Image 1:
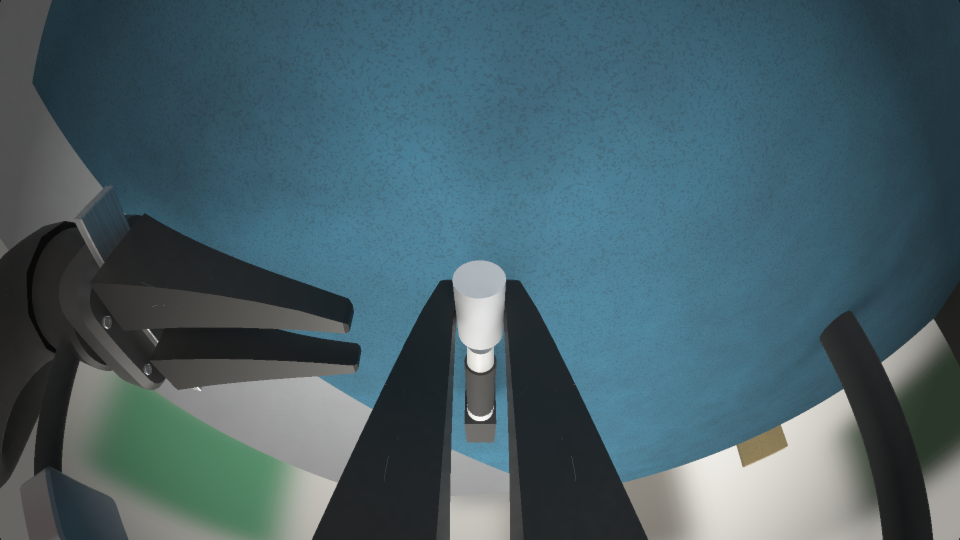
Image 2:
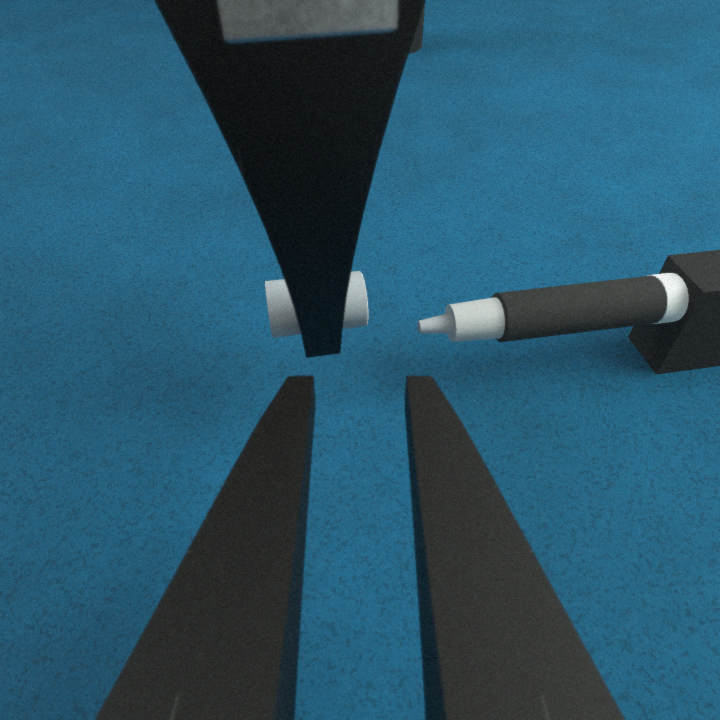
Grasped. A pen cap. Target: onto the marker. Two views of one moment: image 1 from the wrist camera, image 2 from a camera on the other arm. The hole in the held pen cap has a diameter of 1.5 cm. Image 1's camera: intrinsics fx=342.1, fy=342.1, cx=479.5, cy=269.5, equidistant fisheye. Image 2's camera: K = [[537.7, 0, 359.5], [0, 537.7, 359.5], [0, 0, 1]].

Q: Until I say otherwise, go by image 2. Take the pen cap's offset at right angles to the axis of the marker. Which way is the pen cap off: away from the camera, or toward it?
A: toward

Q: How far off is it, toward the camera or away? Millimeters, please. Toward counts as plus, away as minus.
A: +10.0 mm
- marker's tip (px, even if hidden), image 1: (480, 329)
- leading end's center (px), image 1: (480, 331)
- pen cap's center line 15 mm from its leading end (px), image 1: (479, 306)
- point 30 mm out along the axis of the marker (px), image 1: (480, 284)
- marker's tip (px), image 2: (419, 327)
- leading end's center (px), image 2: (363, 298)
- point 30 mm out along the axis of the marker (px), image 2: (330, 337)
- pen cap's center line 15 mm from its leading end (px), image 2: (315, 304)
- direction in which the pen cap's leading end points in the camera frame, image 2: [0.98, -0.13, 0.13]
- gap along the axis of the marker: 1.90 cm
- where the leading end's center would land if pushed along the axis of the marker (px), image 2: (422, 292)
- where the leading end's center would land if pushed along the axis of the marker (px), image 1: (480, 357)
